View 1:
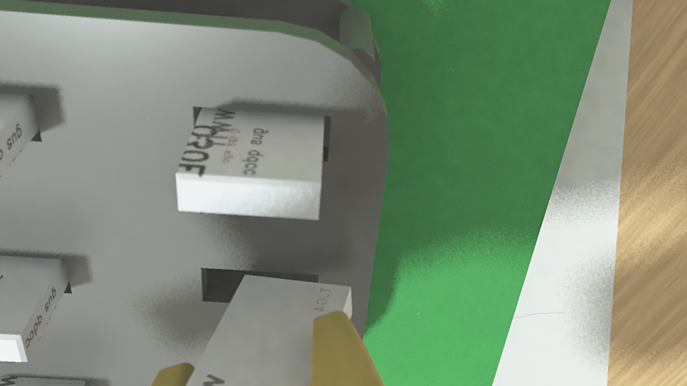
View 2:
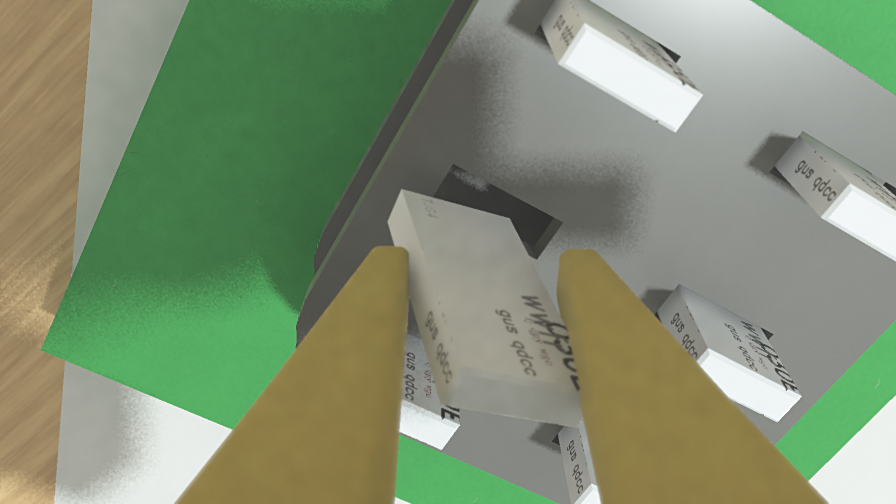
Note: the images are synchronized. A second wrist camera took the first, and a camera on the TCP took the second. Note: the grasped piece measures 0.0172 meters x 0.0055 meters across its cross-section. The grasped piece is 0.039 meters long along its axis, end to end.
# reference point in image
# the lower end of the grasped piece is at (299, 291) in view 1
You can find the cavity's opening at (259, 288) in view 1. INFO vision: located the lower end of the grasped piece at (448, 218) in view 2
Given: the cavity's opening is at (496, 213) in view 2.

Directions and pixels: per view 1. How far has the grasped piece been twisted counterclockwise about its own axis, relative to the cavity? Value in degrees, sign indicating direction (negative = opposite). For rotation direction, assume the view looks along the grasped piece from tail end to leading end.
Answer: 7

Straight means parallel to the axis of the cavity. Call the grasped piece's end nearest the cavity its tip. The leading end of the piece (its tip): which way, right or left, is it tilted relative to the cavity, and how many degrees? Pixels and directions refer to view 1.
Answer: Right, 13°

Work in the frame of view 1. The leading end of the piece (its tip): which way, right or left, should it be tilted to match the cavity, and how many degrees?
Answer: Left, 13°

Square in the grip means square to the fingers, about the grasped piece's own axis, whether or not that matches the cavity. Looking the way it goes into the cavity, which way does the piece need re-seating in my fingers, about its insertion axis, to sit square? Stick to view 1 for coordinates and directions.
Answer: Counterclockwise

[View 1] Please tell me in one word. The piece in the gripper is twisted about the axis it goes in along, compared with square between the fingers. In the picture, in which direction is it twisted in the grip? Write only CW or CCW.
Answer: CW

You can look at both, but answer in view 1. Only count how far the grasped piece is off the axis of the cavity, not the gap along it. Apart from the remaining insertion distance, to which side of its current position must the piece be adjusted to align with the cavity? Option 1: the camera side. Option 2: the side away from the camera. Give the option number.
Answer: 2

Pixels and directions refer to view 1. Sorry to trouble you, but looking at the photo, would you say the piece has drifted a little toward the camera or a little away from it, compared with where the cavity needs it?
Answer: toward
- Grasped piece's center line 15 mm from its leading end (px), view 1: (270, 362)
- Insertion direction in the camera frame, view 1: [0.00, -0.55, 0.83]
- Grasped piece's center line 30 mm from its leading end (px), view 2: (502, 350)
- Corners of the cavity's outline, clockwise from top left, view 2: (453, 163), (563, 222), (536, 259), (428, 204)
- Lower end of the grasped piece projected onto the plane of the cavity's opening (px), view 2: (448, 208)
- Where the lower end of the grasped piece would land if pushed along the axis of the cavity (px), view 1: (300, 277)

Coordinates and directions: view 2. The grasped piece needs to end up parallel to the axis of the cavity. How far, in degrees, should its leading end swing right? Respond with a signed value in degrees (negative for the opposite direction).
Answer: 11

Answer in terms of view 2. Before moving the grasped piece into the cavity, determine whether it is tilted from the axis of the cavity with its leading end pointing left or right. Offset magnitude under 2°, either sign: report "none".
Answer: Left
